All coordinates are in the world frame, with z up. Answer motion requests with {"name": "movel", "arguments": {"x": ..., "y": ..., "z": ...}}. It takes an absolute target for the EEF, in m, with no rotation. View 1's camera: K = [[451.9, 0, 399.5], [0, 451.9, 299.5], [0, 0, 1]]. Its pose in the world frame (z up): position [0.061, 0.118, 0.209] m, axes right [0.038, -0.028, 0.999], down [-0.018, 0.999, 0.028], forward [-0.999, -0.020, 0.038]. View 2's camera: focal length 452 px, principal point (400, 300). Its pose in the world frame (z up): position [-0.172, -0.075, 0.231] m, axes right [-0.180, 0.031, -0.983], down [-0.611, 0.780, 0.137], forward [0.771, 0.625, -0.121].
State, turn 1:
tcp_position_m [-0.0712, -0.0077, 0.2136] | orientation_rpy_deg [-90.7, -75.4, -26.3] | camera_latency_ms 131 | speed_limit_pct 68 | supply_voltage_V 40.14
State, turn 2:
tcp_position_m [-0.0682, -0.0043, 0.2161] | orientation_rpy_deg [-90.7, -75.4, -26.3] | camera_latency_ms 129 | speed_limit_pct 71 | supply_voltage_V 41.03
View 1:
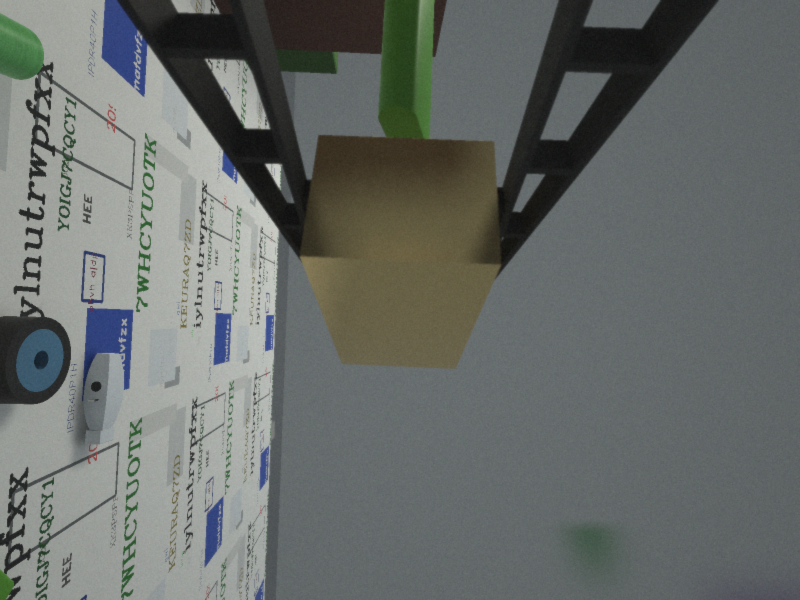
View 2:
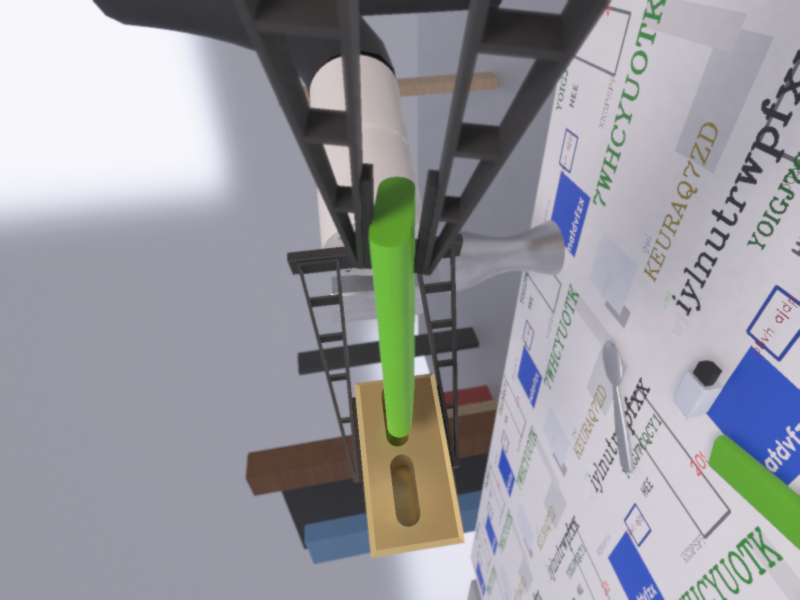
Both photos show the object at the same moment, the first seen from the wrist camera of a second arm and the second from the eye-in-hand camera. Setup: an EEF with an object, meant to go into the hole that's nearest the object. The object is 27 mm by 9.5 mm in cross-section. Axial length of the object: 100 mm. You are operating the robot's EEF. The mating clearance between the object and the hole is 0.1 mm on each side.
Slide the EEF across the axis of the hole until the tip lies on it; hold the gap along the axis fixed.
{"name": "movel", "arguments": {"x": -0.0676, "y": -0.0045, "z": 0.2187}}
